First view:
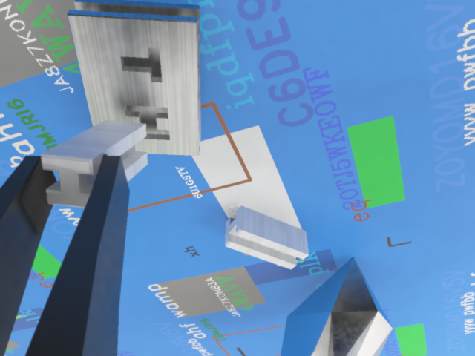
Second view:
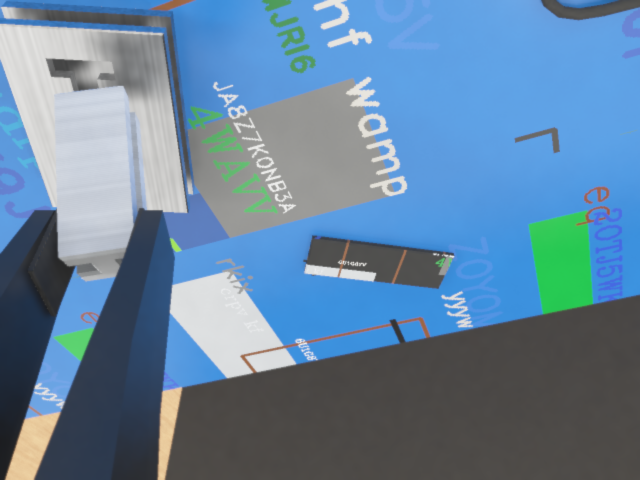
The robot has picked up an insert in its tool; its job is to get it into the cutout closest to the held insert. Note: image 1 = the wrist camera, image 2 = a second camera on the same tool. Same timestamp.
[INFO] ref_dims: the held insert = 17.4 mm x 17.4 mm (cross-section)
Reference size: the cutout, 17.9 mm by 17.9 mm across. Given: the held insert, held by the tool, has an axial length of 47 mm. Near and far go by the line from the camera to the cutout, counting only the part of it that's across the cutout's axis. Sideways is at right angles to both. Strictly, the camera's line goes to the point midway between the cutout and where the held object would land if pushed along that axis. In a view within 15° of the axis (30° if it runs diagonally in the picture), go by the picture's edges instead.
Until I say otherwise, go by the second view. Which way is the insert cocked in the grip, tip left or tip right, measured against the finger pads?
Left
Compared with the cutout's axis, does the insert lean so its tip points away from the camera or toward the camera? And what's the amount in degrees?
Toward, 14 degrees
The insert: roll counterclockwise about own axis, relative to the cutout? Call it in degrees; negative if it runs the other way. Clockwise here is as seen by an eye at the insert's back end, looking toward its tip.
3
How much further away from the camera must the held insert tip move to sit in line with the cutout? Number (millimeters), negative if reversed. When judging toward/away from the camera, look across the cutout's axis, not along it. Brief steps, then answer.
The second view: tip at (99, 106), cutout at (85, 88)
The first view: tip at (127, 141), cutout at (147, 123)
Let g be the gap along the axis, d the offset away from the second view's camera, and s the offset to the right in the second view
s ≈ 5.1 mm
In the second view it looks 2.6 mm out along the axis: 0.6 g + 0.8 d - 0.02 s = 2.6
In the first view it looks 9.5 mm out along the axis: 0.64 g - 0.74 d - 0.22 s = 9.5
Solving: g = 11.0 mm, d = -4.9 mm
So: 4.9
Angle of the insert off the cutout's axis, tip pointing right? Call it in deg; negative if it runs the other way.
-22
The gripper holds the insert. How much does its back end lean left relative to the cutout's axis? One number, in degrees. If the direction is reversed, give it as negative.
-22
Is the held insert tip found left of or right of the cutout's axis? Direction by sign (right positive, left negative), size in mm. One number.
5.1
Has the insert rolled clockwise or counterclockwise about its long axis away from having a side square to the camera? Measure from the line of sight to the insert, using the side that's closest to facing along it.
Counterclockwise
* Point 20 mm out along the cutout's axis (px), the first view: (140, 154)
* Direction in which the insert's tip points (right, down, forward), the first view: [0.17, -0.36, 0.92]
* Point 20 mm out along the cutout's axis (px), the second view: (64, 129)
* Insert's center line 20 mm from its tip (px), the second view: (102, 171)
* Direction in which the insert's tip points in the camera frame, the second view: [-0.18, -0.92, 0.35]
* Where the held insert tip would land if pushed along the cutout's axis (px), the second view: (109, 85)
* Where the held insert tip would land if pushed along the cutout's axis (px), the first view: (132, 125)
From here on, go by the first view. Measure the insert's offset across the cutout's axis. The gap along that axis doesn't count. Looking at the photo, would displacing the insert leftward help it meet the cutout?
No
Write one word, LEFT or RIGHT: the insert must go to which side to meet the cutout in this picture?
RIGHT
